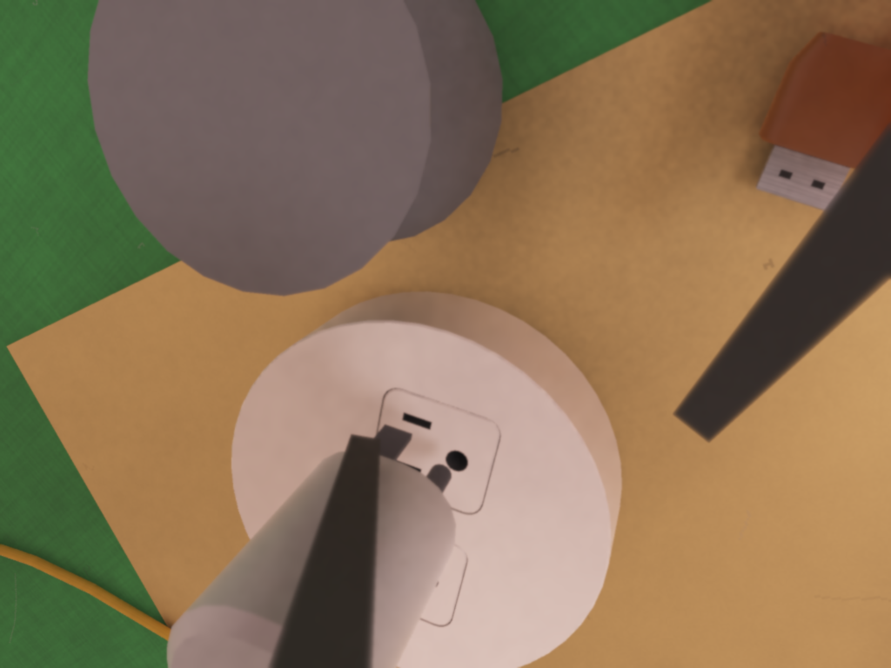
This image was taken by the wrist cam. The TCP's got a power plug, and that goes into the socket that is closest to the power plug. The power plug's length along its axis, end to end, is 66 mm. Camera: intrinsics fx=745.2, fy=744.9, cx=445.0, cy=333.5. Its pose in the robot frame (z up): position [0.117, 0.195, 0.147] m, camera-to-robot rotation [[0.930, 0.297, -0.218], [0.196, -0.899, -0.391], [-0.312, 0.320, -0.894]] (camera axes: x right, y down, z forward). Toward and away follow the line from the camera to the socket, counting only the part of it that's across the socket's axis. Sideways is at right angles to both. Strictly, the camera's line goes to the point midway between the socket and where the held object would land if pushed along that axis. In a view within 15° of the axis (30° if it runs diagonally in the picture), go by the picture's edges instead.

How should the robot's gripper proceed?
Shift the power plug 2 mm to the right and 2 mm away from the viewer. Then slide it straight in.
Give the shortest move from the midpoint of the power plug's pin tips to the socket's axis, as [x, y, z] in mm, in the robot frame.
[0.8, -2.4, 0.0]
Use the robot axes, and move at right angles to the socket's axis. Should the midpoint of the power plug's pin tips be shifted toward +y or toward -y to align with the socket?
-y
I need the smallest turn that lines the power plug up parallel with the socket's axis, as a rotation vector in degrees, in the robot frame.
[-2, -1, 0]
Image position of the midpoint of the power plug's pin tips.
(416, 463)
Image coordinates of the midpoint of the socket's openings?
(432, 452)
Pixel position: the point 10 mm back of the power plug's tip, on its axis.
(399, 488)
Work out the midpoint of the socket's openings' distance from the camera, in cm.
17.1 cm
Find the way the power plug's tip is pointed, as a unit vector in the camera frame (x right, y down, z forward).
[0.31, -0.35, 0.88]
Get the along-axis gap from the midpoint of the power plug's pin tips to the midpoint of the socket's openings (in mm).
10 mm
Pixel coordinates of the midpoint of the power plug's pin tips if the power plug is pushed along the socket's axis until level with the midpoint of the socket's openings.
(431, 442)
